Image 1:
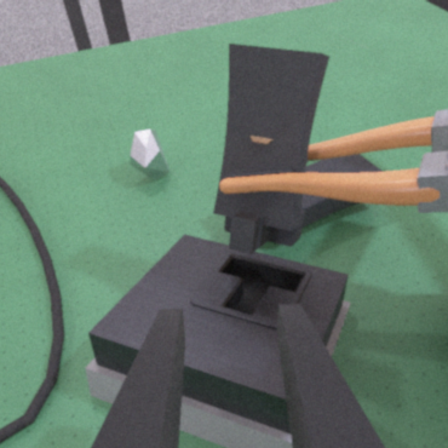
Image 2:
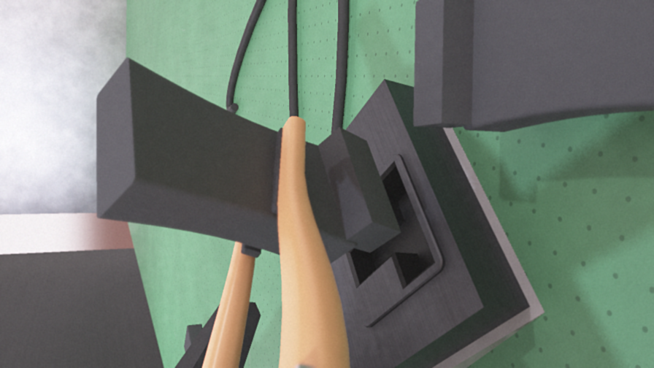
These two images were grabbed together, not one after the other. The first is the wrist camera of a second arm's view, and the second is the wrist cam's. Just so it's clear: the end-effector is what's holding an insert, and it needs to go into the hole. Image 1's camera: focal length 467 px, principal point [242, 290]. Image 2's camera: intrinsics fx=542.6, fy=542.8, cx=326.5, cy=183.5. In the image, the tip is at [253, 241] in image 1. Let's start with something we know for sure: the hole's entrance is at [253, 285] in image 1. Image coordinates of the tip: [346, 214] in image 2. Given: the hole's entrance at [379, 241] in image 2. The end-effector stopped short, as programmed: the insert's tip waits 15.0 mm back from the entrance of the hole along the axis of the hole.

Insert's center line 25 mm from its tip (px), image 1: [262, 175]
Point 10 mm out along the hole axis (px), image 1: [254, 264]
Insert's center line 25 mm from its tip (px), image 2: [276, 190]
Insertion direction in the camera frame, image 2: [0.84, 0.11, 0.53]
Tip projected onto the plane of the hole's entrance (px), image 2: [390, 218]
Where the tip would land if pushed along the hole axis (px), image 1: [252, 273]

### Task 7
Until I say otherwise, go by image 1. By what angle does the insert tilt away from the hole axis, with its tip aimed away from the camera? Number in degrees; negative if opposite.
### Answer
-14.7

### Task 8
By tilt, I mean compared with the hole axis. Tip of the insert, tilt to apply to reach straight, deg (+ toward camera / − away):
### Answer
-14.7°

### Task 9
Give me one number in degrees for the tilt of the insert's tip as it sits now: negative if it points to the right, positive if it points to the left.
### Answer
+5.2°

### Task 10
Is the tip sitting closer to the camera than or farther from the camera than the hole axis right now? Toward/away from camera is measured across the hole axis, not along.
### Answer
Farther

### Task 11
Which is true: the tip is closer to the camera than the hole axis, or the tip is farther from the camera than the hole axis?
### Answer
Farther

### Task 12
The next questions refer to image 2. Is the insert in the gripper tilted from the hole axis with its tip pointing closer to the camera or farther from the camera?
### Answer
Farther
